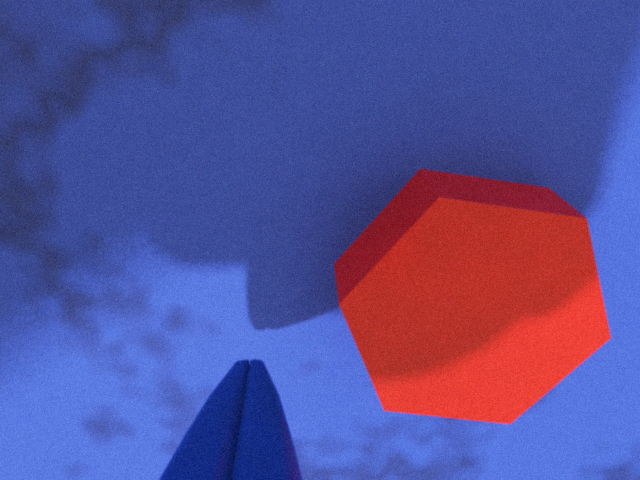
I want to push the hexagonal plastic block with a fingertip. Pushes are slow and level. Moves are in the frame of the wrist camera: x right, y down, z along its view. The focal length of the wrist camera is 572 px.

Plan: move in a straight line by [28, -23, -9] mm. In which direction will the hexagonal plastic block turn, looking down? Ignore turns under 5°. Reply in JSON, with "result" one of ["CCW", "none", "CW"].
{"result": "CW"}
